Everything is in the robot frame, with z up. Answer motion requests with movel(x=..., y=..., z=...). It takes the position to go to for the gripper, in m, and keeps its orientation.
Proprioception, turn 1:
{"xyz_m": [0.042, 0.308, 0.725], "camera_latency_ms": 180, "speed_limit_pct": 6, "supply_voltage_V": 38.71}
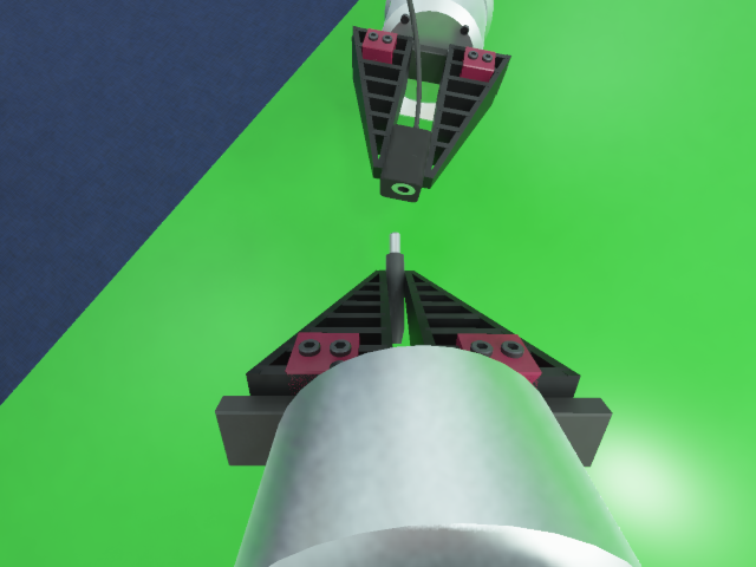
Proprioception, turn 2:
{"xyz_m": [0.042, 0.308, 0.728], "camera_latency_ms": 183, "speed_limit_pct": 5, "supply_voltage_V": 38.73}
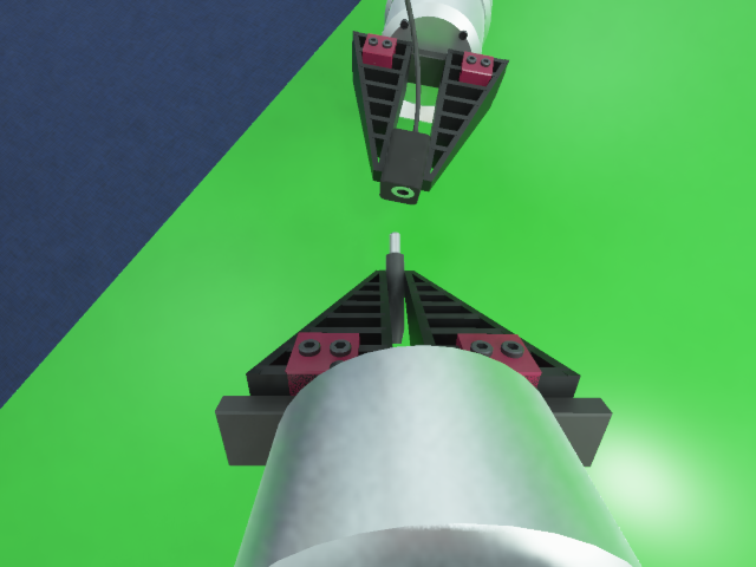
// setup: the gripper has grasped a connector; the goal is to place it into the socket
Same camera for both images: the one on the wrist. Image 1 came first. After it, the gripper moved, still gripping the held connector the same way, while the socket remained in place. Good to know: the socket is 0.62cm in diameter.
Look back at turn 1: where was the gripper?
[0.042, 0.308, 0.725]
